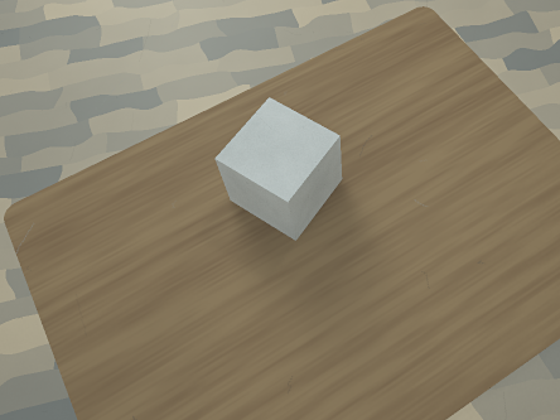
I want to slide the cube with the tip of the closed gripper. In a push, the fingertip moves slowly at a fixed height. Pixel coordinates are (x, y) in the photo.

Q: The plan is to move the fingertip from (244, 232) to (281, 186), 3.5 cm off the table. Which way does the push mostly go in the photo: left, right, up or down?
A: up

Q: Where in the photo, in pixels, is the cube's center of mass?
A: (282, 169)

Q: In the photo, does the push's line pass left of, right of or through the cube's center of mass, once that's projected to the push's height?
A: Right of it

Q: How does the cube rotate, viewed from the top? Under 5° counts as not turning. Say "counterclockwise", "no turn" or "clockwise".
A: counterclockwise
